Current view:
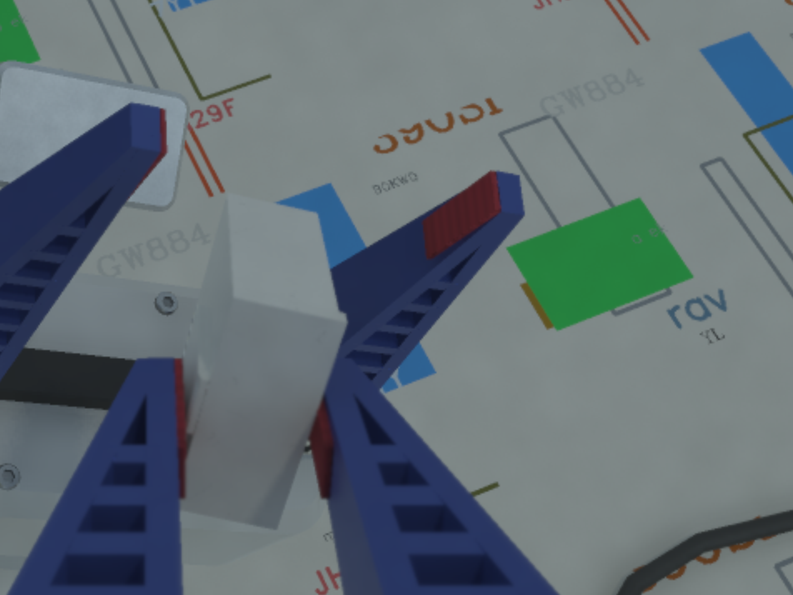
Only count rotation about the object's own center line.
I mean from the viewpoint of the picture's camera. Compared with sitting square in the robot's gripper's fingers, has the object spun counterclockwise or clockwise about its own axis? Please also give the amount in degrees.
12.9° clockwise

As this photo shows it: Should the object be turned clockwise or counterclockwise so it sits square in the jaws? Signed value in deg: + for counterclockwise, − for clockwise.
12.9

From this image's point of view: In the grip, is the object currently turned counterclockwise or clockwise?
clockwise

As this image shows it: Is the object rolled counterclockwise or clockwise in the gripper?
clockwise
